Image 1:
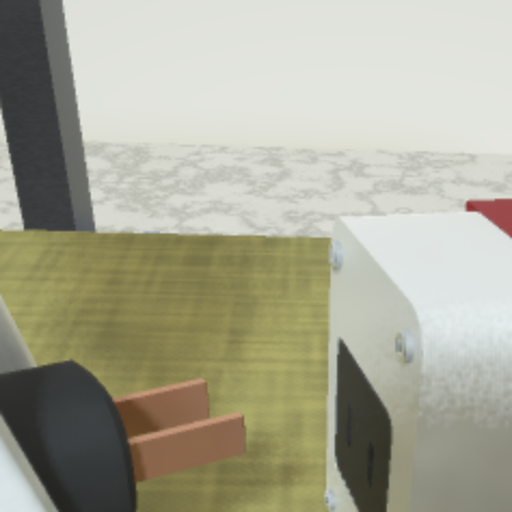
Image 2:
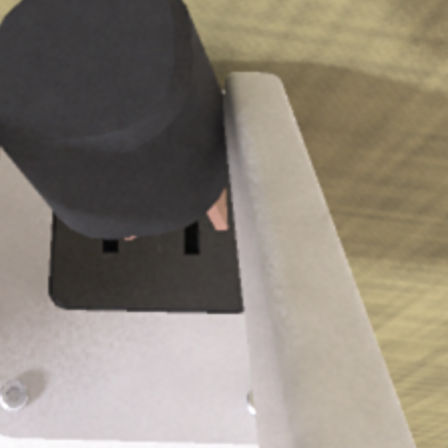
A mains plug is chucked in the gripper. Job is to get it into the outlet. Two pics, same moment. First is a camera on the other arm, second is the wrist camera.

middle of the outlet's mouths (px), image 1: [359, 444]
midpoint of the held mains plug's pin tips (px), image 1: [225, 414]
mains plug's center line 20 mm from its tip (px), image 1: [100, 445]
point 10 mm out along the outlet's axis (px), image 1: [299, 450]
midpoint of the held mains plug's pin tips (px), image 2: [176, 213]
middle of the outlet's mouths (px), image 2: [151, 231]
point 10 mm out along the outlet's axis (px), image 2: [153, 204]
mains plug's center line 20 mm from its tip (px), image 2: [137, 148]
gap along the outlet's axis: 21.2 mm
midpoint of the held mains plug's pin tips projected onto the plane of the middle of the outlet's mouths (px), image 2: [167, 270]
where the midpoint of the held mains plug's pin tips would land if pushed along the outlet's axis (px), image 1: [356, 402]

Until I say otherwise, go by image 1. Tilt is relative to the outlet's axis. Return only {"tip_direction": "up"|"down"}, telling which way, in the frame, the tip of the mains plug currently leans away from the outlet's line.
{"tip_direction": "up"}

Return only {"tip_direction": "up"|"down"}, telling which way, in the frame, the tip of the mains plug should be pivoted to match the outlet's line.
{"tip_direction": "down"}

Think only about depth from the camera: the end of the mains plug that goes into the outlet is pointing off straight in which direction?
Away from the camera

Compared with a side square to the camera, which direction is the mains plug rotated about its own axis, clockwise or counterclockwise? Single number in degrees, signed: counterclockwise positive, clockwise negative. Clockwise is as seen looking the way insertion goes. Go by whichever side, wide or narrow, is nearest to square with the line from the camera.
-30

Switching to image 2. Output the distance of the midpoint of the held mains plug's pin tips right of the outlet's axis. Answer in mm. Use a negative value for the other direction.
+3.3

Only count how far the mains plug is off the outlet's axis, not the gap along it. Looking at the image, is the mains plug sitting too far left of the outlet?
No

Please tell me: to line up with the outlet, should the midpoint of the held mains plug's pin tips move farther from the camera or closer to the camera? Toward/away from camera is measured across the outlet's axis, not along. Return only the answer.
farther
